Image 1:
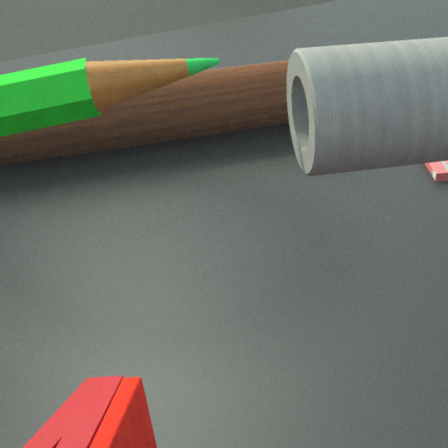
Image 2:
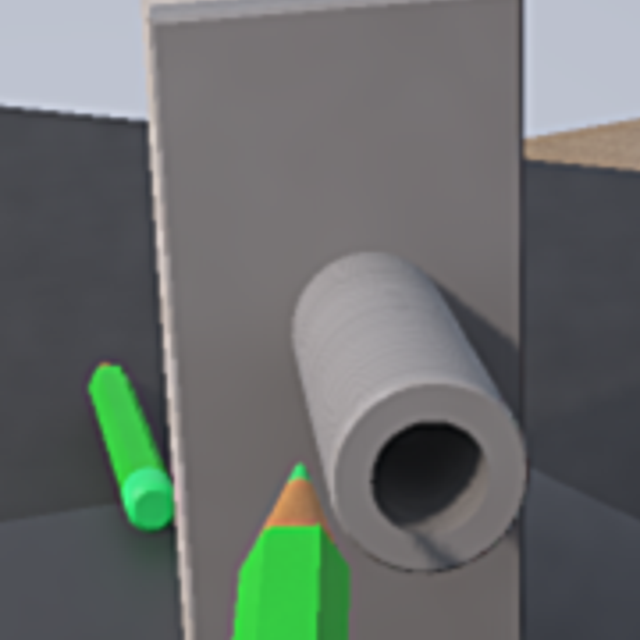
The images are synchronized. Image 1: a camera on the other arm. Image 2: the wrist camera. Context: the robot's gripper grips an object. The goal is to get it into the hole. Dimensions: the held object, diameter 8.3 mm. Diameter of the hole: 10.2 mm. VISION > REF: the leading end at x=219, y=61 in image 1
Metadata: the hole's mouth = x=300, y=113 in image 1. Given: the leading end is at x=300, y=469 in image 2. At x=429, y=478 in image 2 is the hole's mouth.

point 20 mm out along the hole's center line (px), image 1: x=151, y=127
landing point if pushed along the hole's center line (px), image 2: x=295, y=441
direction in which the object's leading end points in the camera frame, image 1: [0.97, -0.22, 0.11]
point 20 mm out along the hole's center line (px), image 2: x=457, y=546
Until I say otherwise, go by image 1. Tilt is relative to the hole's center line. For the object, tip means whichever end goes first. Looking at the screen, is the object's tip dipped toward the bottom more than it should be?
No
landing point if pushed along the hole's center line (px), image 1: x=281, y=56
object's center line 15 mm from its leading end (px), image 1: x=113, y=82
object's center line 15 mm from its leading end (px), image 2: x=296, y=551
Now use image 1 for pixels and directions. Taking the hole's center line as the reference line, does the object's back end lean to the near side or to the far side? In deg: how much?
8° to the far side
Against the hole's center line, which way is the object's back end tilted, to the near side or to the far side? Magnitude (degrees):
8° to the far side
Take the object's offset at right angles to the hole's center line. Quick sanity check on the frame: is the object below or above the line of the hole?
Above
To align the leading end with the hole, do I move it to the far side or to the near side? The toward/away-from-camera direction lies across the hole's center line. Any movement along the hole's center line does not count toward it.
near side
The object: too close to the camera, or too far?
Too far
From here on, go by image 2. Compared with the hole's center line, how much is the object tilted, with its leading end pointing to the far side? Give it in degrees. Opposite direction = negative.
-8
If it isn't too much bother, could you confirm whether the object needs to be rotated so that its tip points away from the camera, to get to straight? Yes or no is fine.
Yes
